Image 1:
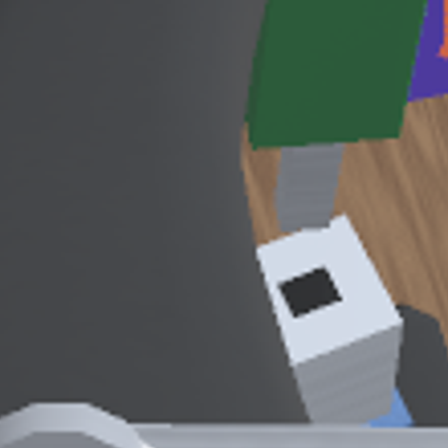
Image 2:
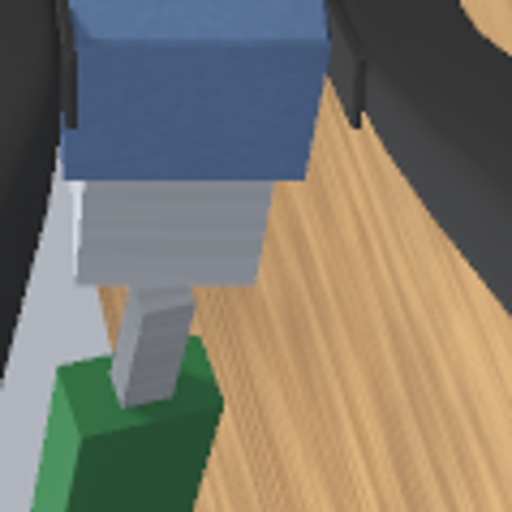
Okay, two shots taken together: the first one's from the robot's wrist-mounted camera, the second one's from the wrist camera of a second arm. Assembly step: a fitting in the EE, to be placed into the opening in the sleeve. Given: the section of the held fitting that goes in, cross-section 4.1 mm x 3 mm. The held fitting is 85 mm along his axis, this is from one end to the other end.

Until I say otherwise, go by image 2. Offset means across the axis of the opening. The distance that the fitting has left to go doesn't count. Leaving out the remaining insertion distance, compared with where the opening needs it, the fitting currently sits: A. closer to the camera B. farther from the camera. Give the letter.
B

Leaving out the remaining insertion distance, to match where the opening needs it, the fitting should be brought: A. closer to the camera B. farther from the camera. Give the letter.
A

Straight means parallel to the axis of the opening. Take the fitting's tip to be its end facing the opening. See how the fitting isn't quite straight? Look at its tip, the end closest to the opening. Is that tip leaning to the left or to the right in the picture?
Right

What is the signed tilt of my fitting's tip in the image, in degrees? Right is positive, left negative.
3°
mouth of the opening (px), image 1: (309, 291)
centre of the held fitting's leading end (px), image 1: (301, 215)
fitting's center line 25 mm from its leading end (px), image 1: (331, 28)
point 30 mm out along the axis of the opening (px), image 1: (326, 88)
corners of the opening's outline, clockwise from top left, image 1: (276, 284), (325, 265), (342, 299), (294, 318)
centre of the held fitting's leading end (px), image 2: (163, 291)
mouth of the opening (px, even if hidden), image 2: (160, 215)
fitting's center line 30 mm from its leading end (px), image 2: (119, 473)
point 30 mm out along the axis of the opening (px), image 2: (136, 416)
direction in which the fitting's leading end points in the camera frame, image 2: [0.05, -0.64, -0.76]
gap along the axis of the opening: 12 mm
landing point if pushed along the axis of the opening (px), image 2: (174, 207)
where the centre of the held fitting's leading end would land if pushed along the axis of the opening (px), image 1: (295, 289)

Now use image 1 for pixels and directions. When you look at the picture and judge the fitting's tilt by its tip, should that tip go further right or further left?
The tip should go further right.

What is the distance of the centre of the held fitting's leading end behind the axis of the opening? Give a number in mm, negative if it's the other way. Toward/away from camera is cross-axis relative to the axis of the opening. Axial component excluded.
0
